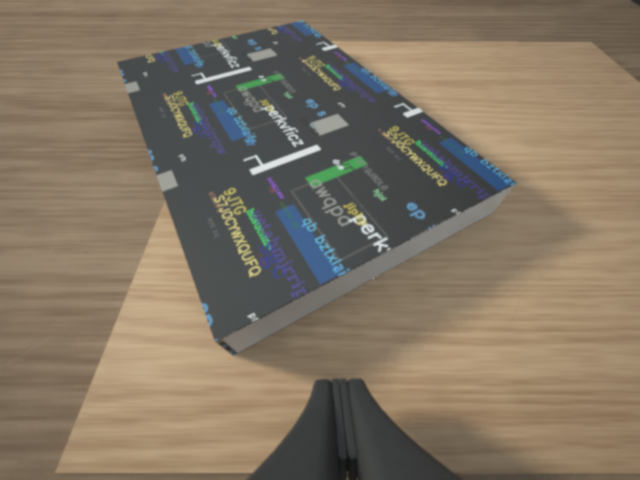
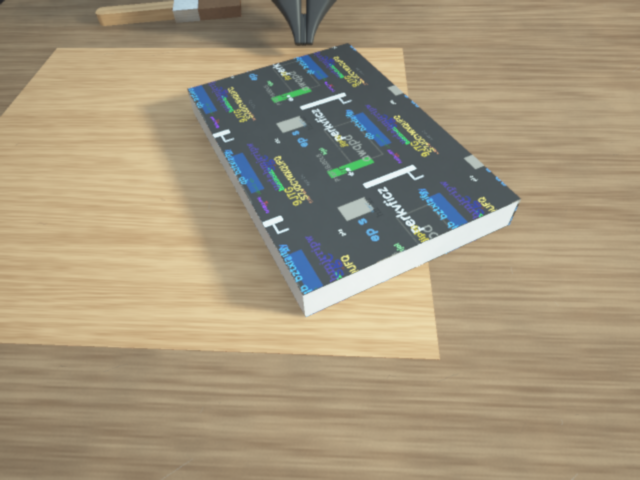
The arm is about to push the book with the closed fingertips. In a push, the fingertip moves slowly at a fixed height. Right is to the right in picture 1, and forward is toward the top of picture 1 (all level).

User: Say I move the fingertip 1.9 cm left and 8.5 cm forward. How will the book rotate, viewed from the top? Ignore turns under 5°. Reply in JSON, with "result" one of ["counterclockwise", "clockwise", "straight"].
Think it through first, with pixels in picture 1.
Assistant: The push goes from (339, 387) to (295, 194).
In picture 1, it goes mostly up.
The center of mass is at (280, 128). Projected to the push's height, it's at (279, 122).
The push's line passes through the center of mass.
Pushing up, through the center of mass, slides it with almost no turn.
Answer: {"result": "straight"}

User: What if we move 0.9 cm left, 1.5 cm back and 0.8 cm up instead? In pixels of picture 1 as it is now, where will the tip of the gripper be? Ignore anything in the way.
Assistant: (309, 446)

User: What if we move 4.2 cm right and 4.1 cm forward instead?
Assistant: (438, 276)

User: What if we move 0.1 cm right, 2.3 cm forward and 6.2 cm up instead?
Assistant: (356, 217)

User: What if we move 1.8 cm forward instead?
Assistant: (337, 332)

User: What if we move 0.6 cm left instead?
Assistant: (320, 387)
